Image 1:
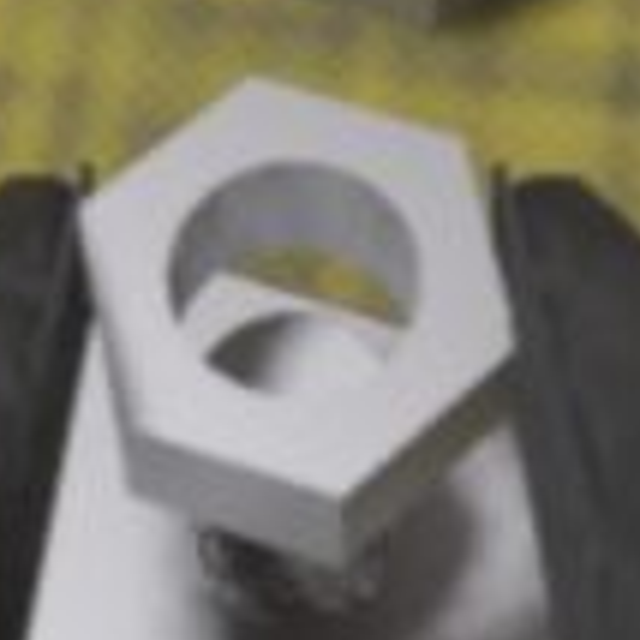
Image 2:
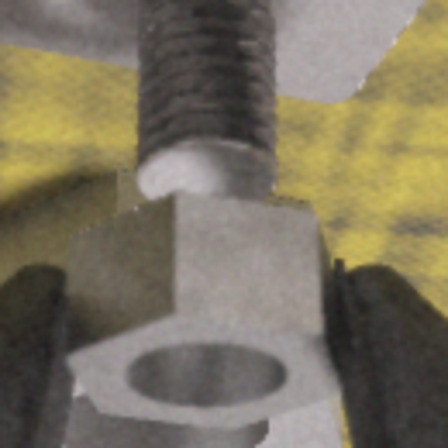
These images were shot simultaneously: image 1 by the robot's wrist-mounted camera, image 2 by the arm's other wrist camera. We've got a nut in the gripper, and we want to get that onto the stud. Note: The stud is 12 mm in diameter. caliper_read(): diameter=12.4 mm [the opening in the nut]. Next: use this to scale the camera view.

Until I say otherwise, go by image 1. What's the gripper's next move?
It's lined up and straight, so guide it straight on.
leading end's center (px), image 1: (294, 359)
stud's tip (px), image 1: (292, 408)
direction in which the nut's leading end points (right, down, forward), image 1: [0.00, 0.57, 0.82]
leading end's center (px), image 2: (205, 254)
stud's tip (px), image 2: (207, 183)
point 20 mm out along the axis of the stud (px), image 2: (207, 419)
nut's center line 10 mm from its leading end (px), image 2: (206, 373)
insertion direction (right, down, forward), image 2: [0.00, -0.82, 0.57]
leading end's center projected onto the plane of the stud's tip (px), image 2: (205, 184)
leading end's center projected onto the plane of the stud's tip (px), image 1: (294, 406)
